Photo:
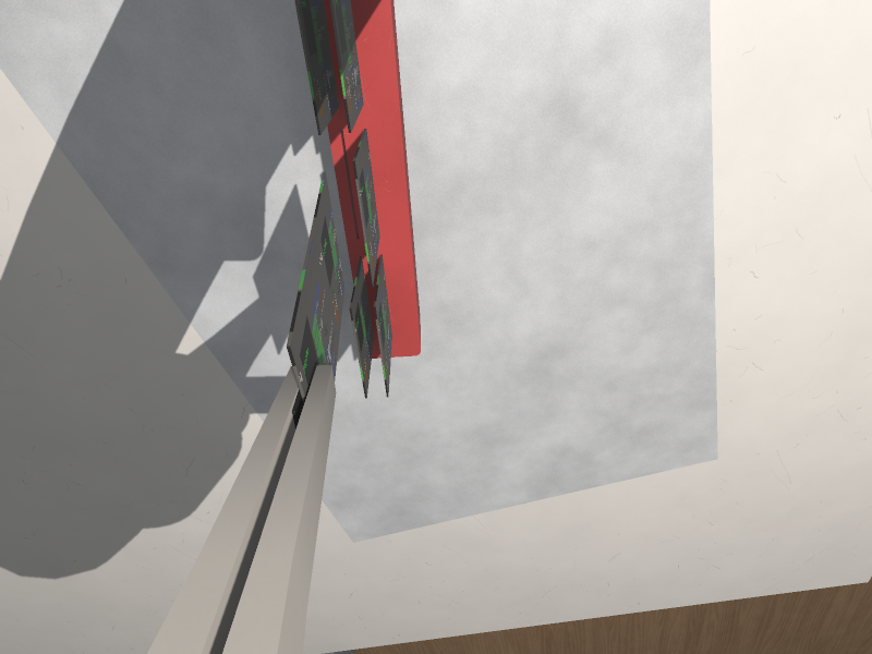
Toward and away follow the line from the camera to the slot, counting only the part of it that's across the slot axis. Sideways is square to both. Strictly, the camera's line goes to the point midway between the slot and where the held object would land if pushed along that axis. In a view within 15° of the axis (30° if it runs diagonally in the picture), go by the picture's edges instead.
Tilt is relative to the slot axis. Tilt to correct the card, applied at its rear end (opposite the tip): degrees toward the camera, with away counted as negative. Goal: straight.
8°

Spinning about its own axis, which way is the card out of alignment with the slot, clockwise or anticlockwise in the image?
It's out clockwise.

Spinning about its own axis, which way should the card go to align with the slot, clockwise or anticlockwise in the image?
It should go anticlockwise.

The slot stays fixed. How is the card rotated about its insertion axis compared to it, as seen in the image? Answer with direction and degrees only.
clockwise 3 degrees

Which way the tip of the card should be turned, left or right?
It should be turned to the right.

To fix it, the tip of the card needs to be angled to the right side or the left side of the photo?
It needs to be angled to the right side.

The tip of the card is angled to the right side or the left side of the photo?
It is angled to the left side.
